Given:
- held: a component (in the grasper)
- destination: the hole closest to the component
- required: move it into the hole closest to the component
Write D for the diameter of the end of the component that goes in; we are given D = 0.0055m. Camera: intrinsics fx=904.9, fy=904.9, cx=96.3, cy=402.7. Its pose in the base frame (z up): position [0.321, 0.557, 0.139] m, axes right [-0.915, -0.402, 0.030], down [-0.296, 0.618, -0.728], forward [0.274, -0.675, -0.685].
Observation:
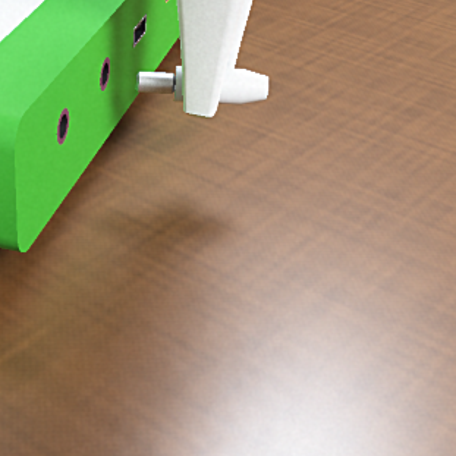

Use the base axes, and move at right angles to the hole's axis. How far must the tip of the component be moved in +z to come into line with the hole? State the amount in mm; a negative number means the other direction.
0.7

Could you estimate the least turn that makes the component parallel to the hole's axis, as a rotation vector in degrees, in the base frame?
[0, 0, -15]

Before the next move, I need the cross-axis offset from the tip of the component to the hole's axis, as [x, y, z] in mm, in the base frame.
[0.0, 0.0, 0.7]

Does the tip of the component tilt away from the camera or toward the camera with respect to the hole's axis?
Toward

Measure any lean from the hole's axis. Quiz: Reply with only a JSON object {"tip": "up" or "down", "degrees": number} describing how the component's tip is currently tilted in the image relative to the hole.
{"tip": "down", "degrees": 6}

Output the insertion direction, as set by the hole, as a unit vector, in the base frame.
[1.00, 0.09, 0.00]
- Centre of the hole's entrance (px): (105, 74)
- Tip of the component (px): (136, 81)
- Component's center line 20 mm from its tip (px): (207, 85)
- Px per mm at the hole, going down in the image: 3.8
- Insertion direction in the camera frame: [-0.95, -0.24, 0.21]
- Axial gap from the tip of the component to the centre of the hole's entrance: 9.2 mm
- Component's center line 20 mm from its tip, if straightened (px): (205, 93)
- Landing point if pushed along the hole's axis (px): (104, 76)
